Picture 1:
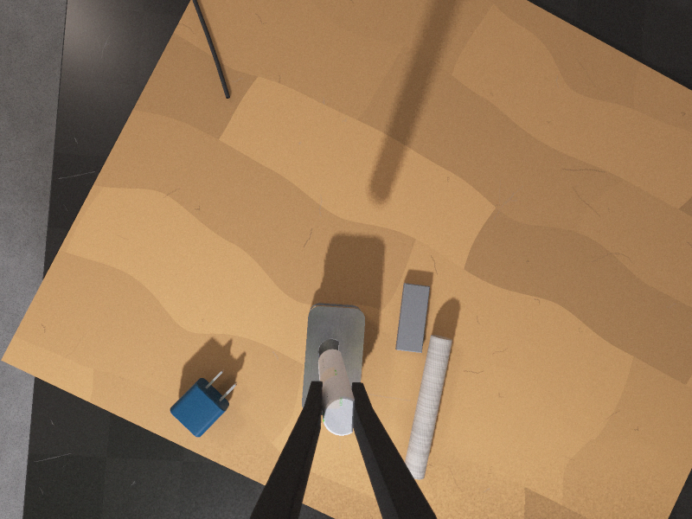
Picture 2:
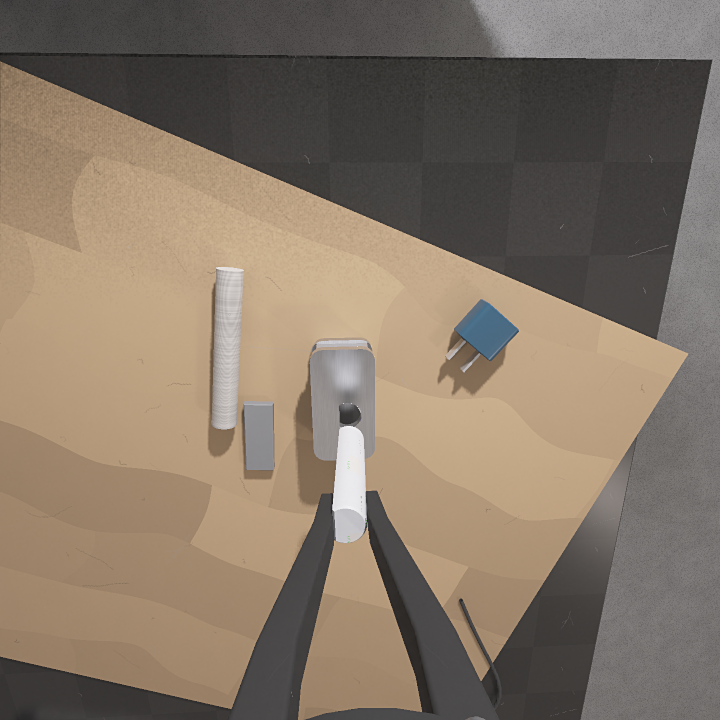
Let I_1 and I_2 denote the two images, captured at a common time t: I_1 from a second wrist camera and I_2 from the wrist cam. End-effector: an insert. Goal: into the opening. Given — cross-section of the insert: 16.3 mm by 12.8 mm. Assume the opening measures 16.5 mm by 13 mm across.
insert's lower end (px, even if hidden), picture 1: [331, 362]
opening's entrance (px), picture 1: [331, 351]
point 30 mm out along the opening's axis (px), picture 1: [332, 362]
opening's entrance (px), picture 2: [347, 416]
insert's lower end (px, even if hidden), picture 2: [348, 439]
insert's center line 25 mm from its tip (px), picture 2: [347, 461]
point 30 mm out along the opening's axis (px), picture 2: [348, 440]
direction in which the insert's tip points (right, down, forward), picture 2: [-0.01, -0.26, 0.97]
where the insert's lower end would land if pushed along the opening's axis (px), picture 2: [347, 416]
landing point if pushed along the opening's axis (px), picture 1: [331, 351]

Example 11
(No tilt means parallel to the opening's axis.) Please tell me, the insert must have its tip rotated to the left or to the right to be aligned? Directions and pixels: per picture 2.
To the left.

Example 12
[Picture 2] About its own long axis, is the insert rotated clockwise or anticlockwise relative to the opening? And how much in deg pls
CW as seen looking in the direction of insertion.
1° anticlockwise

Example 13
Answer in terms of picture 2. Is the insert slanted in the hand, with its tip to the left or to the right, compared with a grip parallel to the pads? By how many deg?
2° right

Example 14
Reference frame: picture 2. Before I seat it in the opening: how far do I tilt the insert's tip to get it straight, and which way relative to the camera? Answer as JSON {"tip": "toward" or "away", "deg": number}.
{"tip": "toward", "deg": 3}

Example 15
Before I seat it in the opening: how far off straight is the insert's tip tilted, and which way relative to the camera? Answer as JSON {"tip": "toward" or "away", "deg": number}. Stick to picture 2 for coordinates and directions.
{"tip": "away", "deg": 3}

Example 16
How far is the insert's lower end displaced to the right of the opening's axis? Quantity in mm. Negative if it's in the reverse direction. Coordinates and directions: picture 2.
0.0

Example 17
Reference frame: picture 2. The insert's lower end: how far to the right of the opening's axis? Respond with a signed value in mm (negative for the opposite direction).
0.0

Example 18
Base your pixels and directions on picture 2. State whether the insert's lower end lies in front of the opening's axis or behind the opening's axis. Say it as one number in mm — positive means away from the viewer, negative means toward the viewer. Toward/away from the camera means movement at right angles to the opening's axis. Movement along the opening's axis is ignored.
0.0

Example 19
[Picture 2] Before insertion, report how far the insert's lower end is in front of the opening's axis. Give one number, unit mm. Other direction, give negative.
0.0
